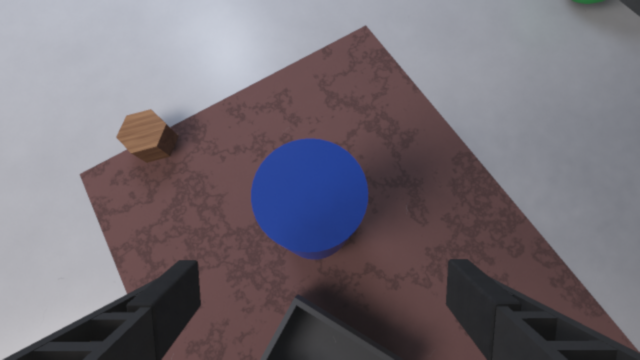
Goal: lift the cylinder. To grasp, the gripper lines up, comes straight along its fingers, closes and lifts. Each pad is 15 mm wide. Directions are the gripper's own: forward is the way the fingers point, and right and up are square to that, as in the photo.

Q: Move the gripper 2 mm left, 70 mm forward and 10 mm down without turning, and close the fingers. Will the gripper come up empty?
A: Yes

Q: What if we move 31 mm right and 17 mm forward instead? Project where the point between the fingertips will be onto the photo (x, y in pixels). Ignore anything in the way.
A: [396, 262]

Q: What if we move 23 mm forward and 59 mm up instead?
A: [321, 122]

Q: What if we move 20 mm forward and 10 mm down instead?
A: [322, 282]

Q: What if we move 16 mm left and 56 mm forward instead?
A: [294, 233]

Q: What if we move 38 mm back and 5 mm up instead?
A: [323, 341]

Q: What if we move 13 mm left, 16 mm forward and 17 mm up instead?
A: [291, 224]

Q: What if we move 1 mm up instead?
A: [322, 281]

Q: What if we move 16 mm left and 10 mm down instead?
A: [280, 308]
